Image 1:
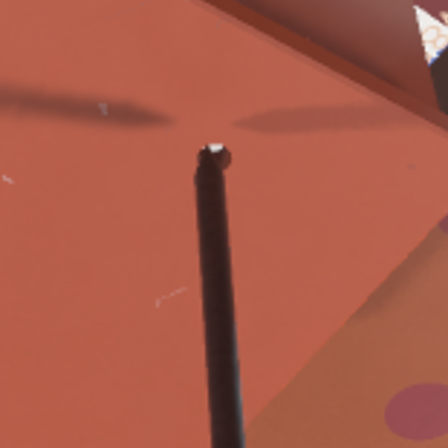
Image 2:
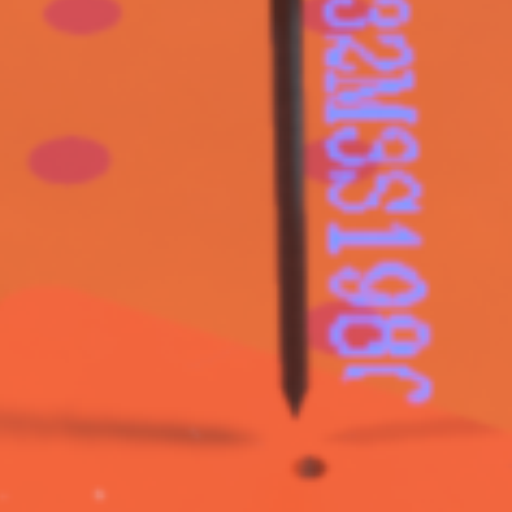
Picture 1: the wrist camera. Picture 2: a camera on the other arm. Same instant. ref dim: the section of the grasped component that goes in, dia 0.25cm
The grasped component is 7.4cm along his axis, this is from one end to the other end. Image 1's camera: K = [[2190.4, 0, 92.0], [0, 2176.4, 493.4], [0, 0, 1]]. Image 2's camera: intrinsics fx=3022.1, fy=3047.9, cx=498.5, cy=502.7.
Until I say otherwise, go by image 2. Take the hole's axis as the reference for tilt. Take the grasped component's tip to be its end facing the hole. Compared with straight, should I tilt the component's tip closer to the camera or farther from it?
Closer to the camera.
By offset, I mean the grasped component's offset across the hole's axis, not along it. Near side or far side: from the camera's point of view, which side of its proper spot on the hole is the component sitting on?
Far side
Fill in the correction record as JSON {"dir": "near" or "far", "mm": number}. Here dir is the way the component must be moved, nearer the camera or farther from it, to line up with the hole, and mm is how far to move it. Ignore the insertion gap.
{"dir": "near", "mm": 3.1}
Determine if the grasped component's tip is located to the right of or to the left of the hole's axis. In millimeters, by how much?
1.1 mm left
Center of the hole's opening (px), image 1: (214, 159)
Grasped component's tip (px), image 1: (207, 146)
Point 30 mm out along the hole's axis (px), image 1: (241, 408)
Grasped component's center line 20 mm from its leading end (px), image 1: (219, 321)
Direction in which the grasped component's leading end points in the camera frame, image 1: [-0.01, -0.76, 0.65]
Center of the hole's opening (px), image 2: (309, 467)
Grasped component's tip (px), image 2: (295, 418)
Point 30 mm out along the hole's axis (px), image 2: (308, 162)
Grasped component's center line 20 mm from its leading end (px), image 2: (291, 229)
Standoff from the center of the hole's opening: 2.6 mm
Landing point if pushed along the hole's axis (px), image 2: (295, 442)
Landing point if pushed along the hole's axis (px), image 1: (205, 127)
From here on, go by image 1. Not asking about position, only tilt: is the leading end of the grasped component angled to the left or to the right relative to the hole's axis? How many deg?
1° right
